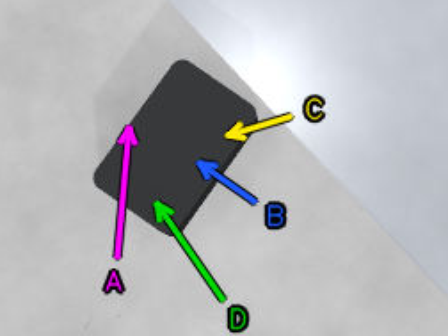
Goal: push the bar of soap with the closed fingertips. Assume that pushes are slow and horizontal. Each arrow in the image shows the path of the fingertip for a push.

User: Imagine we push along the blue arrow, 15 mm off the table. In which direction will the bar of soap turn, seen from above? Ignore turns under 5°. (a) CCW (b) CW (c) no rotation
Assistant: c

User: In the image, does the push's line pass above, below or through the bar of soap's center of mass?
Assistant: Through it

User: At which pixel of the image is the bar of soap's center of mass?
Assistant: [177, 148]
